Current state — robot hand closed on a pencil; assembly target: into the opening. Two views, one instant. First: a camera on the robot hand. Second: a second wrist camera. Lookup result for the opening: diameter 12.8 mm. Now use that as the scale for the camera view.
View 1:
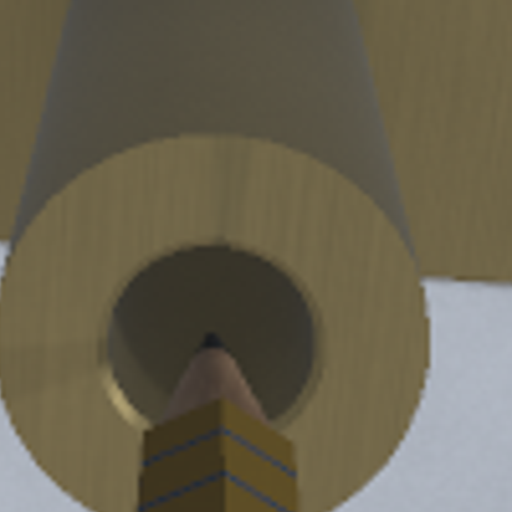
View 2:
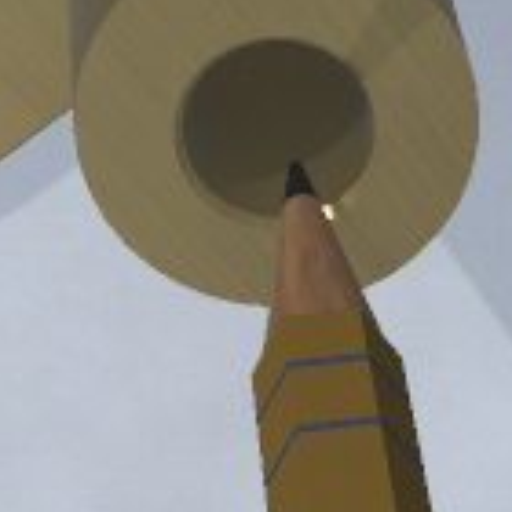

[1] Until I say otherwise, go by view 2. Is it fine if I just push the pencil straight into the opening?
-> Yes. It's lined up and straight, so slide it straight in.
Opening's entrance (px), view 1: [211, 348]
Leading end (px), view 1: [212, 339]
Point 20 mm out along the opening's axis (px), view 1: [211, 485]
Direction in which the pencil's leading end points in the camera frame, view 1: [-0.01, -0.45, 0.89]
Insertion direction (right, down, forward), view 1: [-0.01, -0.45, 0.89]
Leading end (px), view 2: [295, 167]
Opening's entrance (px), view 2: [281, 138]
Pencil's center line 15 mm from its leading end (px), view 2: [318, 312]
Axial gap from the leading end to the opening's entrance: 1.8 mm
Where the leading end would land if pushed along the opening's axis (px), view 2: [293, 151]
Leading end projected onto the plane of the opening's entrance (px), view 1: [212, 329]
